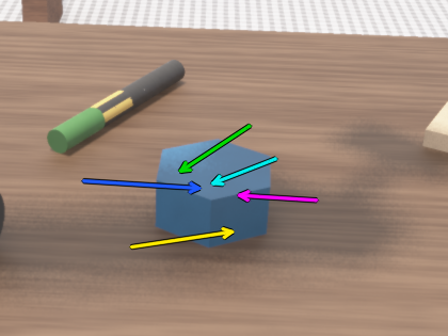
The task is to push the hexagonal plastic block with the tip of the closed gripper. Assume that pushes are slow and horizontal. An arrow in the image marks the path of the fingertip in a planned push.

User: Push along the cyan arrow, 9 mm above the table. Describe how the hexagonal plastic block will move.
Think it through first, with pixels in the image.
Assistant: The push goes from [275, 158] to [213, 183].
In the image, it goes mostly left.
The center of mass is at [213, 190]. Projected to the push's height, it's at [213, 199].
The push's line passes above the center of mass.
Pushing left, above the center of mass, turns it counterclockwise.
Answer: It slides, and turns counterclockwise by about 10° (seen from above).
